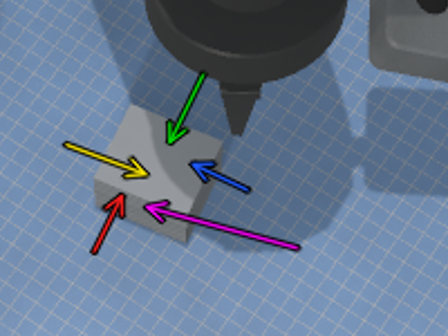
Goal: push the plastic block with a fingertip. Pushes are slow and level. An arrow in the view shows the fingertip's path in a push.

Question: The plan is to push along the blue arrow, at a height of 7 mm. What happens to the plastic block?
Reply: It slides, and turns counterclockwise by about 25° (seen from above).
